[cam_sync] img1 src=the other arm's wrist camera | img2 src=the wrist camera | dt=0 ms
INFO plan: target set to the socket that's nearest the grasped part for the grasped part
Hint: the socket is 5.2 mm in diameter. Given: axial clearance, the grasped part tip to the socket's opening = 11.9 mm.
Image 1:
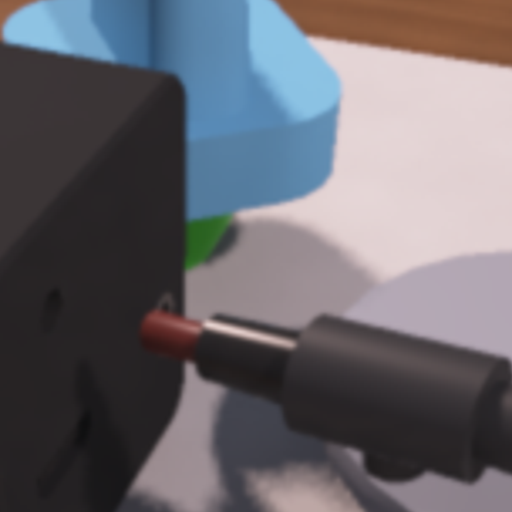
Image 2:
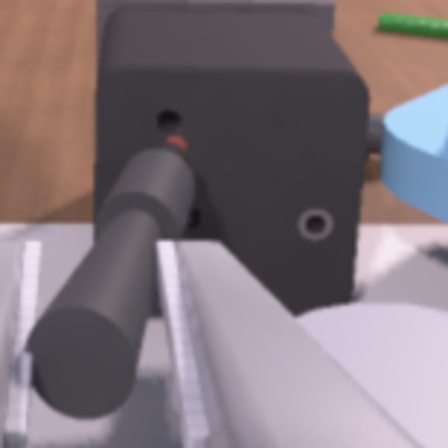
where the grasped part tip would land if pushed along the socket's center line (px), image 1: (55, 306)
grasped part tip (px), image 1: (151, 330)
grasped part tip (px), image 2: (175, 147)
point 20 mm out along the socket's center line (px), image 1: (217, 354)

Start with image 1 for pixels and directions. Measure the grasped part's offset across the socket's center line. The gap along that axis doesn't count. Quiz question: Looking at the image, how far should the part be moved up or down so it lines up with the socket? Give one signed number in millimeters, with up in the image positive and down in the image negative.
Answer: -0.7 mm

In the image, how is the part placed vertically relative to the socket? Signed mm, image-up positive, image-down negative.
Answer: +0.7 mm
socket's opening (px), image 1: (52, 312)
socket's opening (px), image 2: (168, 121)
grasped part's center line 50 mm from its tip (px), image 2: (120, 269)
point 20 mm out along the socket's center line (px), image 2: (172, 169)

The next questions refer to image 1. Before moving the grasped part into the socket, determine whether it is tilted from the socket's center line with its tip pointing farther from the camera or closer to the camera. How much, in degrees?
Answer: farther, 13°

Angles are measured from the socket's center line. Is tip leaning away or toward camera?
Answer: away
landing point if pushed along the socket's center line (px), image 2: (172, 120)
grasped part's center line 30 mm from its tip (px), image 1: (400, 397)

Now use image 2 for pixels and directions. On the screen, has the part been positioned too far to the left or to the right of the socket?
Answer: It has been positioned too far to the right.

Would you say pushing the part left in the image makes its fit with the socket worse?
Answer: No

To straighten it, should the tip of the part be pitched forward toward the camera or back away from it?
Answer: The tip should be pitched forward toward the camera.

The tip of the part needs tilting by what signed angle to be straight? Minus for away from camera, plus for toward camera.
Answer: +9°

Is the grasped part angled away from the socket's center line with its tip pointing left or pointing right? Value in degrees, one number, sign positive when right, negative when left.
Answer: +10

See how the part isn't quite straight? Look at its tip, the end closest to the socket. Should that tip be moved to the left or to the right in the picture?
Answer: Left
